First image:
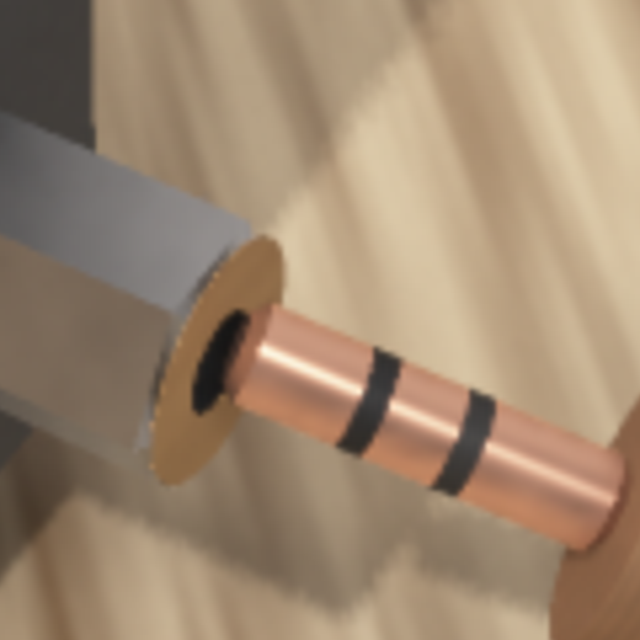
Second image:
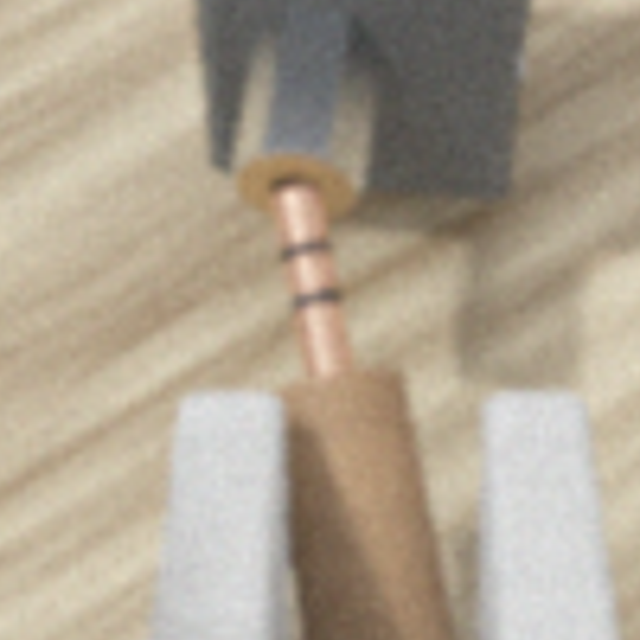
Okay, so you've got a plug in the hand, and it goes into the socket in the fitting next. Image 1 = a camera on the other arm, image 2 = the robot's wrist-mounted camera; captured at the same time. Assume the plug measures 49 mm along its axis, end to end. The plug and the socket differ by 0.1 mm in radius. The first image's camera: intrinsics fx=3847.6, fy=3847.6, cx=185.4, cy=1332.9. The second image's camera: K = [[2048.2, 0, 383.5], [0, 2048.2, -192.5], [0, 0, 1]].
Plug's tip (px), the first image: [236, 346]
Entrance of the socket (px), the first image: [218, 362]
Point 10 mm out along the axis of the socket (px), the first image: [481, 481]
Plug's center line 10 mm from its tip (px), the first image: [508, 463]
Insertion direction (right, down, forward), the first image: [-0.86, -0.45, 0.24]
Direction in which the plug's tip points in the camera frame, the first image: [-0.92, -0.34, -0.20]
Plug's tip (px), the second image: [294, 188]
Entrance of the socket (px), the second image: [295, 189]
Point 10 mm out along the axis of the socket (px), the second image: [275, 311]
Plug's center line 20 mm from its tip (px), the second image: [349, 475]
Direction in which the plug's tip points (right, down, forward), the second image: [-0.20, -0.89, 0.40]
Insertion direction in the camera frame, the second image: [0.11, -0.71, 0.69]
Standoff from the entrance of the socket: 0.6 mm
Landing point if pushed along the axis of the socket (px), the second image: [296, 181]
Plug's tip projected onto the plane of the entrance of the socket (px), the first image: [219, 338]
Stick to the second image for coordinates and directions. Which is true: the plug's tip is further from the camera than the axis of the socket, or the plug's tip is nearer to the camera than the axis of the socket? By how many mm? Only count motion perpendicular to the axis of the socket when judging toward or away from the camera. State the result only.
Nearer, 1.0 mm
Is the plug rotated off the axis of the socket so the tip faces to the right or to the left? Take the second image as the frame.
Left
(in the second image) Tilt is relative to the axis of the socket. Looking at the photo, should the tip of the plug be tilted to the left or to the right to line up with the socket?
To the right.
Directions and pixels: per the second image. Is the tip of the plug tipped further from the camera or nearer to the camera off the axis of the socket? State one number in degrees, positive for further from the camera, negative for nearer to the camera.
-18.1
